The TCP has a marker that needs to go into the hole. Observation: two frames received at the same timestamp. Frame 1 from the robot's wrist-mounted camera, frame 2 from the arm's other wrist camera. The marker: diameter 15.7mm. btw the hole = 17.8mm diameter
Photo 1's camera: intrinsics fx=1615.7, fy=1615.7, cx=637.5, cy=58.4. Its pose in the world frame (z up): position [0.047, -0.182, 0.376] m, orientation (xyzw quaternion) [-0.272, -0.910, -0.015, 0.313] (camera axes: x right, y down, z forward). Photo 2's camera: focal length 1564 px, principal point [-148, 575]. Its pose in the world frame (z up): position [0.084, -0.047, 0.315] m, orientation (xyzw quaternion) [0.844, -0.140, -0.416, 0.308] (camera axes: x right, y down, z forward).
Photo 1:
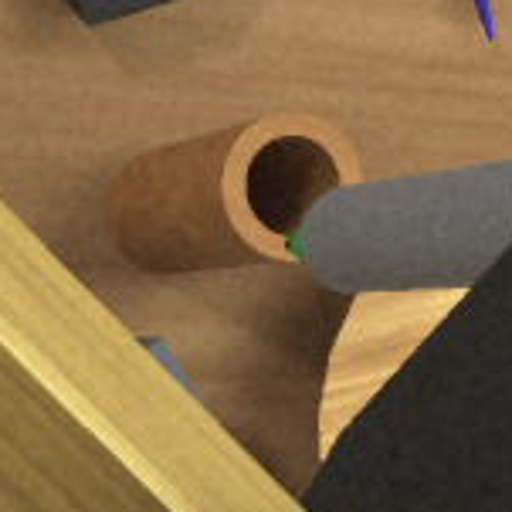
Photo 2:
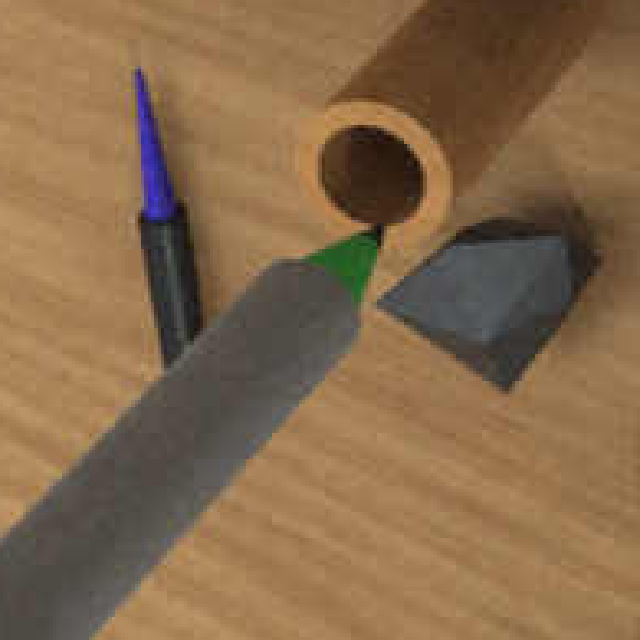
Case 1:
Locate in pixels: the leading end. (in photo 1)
[288, 245]
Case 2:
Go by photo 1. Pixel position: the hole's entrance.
[293, 185]
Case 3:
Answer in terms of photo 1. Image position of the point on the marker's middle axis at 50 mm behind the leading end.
[450, 229]
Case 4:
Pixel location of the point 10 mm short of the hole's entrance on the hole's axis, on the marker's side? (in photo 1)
[317, 181]
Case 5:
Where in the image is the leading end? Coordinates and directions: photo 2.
[381, 229]
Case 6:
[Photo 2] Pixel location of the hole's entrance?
[370, 176]
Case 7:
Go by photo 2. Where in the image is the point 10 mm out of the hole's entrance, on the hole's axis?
[340, 210]
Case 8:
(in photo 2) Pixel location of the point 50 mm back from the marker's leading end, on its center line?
[188, 435]
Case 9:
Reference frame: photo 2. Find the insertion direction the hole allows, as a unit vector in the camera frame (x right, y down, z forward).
[0.62, -0.64, 0.46]
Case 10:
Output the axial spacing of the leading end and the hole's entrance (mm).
24.7 mm
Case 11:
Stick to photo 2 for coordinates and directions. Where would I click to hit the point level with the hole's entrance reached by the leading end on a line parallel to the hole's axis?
[458, 139]
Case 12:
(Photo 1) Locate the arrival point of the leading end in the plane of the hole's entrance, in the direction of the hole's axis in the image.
[229, 252]
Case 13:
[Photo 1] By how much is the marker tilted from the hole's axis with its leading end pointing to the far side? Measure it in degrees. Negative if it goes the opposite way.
-1.4
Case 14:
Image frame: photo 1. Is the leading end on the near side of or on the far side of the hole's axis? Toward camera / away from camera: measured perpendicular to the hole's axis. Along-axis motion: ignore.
near side
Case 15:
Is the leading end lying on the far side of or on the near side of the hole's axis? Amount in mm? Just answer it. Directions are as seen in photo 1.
near side, 13.2 mm
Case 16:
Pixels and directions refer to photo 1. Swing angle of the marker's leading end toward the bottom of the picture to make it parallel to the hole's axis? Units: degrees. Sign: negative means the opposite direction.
0.7
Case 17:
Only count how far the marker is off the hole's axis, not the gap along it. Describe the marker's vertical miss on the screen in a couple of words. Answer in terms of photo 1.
Too far down
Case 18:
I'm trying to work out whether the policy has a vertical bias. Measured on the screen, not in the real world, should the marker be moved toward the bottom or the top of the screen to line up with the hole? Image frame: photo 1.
Top
